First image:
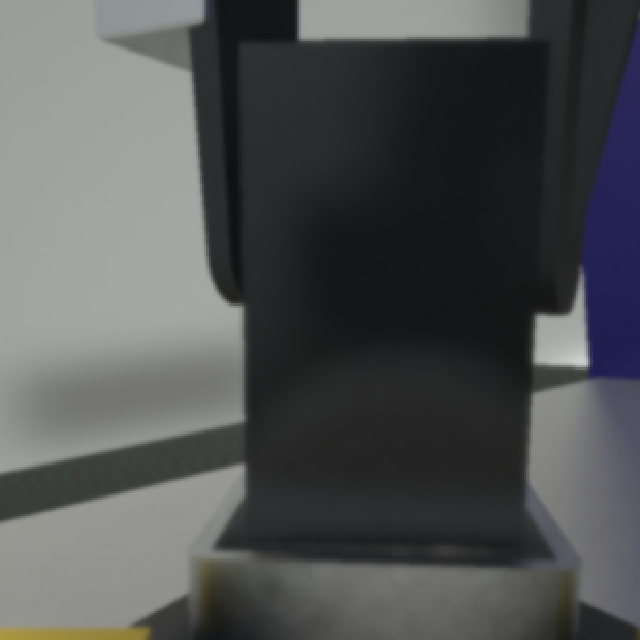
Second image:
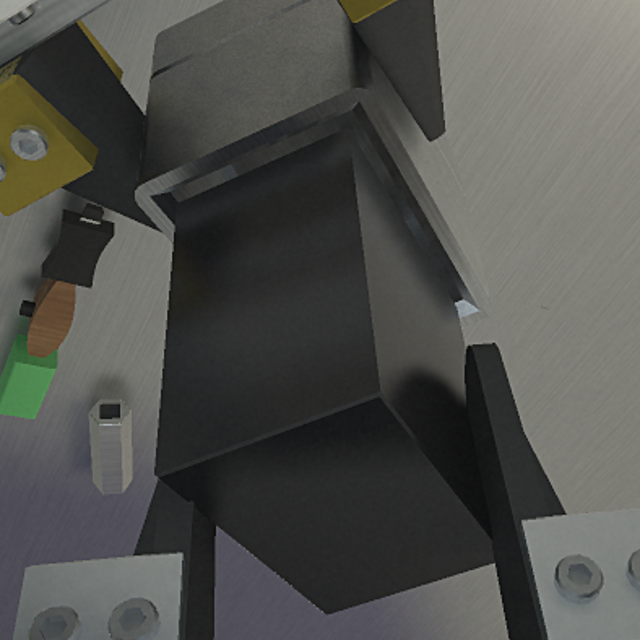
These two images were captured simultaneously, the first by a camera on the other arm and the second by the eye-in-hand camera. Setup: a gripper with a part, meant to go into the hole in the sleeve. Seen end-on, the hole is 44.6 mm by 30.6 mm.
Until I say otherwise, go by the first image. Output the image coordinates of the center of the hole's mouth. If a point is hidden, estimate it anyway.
[382, 488]

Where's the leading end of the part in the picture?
[383, 488]

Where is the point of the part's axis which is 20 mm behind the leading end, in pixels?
[386, 333]

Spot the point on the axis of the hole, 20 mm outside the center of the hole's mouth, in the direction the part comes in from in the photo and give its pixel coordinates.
[385, 334]

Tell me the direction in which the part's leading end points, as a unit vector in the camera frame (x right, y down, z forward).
[-0.01, 0.98, 0.18]

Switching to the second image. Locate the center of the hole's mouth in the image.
[328, 258]

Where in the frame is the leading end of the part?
[327, 257]

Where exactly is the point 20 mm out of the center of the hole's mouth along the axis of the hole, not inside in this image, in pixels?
[336, 350]

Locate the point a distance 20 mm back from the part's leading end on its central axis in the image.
[335, 350]

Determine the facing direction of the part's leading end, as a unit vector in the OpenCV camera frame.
[-0.10, -0.72, 0.68]

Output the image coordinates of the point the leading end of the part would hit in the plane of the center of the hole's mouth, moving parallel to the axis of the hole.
[327, 257]

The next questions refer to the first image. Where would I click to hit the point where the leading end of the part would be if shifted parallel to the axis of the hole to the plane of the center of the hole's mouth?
[383, 489]

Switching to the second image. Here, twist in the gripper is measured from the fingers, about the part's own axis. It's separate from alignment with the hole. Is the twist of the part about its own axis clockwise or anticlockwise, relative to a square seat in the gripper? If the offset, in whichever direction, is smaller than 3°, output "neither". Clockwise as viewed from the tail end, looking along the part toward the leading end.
anticlockwise
